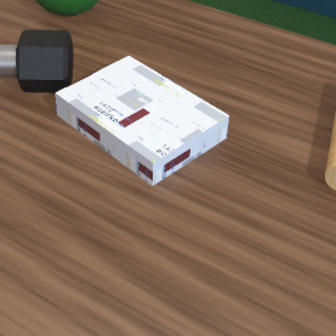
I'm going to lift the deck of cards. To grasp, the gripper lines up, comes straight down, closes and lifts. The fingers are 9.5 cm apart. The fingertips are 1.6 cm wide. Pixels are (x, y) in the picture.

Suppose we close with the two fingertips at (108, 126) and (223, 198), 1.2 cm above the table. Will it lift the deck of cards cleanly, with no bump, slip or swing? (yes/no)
no
